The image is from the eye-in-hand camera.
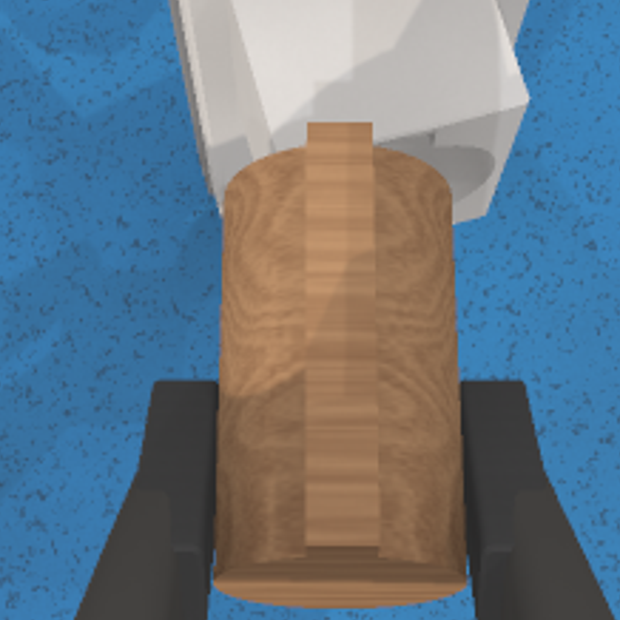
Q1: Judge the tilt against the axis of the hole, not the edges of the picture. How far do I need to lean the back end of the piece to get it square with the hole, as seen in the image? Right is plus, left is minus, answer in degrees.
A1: 14.3°
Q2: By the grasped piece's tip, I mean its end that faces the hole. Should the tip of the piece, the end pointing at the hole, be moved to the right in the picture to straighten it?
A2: No
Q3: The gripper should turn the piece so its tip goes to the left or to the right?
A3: So the tip goes to the left.
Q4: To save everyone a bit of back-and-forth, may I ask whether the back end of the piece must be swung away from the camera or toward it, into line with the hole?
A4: Away
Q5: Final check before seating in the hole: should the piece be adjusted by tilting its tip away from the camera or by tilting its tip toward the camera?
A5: It should be adjusted by tilting its tip 9.9° toward the camera.
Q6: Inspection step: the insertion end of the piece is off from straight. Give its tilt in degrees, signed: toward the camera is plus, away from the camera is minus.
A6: -9.9°
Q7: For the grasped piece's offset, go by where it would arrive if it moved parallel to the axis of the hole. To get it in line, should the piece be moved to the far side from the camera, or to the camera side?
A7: To the far side from the camera, 19.7 mm.
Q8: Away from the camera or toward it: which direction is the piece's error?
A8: Toward the camera.
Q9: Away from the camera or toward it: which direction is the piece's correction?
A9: Away from the camera.
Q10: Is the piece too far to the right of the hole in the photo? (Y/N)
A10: N
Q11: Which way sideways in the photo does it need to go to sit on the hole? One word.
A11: right
